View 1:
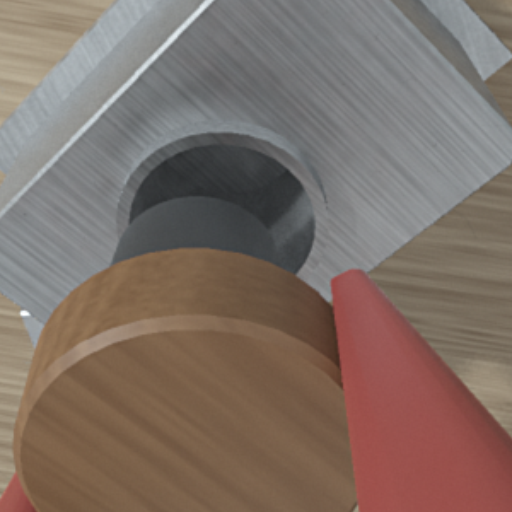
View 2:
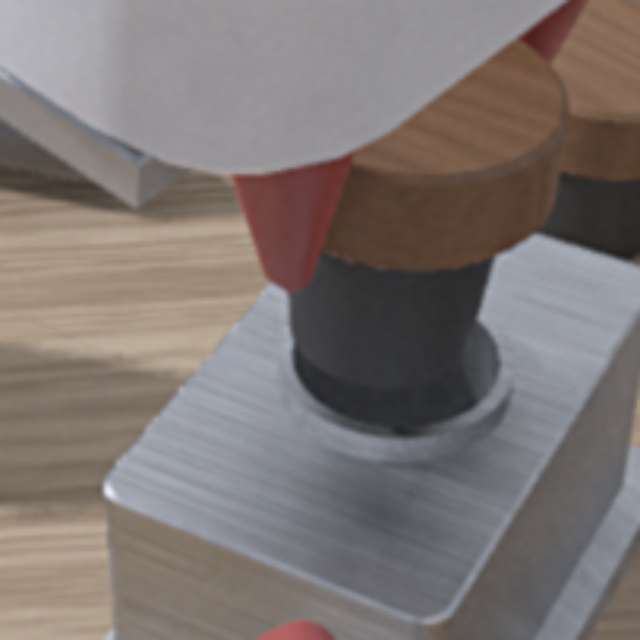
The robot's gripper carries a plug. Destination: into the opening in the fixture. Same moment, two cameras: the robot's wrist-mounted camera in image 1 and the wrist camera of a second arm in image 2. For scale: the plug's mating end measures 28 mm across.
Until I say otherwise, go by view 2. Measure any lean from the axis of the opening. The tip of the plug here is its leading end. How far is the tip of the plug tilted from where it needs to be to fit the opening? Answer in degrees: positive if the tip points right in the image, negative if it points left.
-3°
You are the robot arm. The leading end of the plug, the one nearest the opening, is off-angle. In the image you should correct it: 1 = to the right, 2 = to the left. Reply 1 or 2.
1
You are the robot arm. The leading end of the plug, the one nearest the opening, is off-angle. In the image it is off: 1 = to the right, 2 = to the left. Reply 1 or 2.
2
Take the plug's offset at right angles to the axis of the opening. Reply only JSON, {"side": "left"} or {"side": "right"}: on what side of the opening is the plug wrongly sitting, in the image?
{"side": "left"}
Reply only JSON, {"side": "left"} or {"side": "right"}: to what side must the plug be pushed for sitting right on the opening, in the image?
{"side": "right"}
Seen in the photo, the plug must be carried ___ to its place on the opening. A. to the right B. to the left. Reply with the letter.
A
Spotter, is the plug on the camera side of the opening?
Yes
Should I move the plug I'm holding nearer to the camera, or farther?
I should move it farther.
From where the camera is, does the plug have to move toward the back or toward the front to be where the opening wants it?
back
